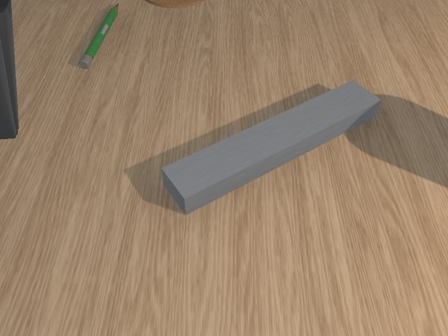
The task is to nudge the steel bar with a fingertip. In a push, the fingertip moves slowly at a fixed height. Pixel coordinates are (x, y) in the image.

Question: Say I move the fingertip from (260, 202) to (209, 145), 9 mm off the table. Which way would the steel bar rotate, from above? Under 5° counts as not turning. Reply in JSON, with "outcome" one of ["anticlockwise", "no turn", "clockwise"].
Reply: {"outcome": "clockwise"}
